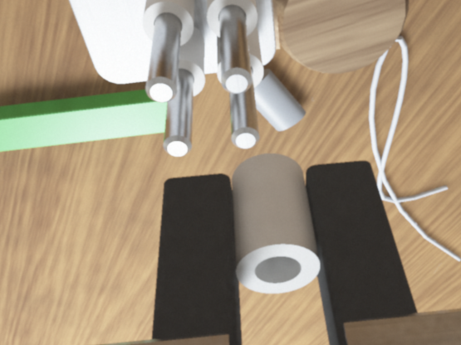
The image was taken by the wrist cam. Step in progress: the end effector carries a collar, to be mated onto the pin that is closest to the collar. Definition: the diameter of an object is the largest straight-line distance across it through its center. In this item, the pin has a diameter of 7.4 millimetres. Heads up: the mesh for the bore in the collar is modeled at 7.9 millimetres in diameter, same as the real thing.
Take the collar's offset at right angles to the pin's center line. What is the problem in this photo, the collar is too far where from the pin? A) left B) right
B
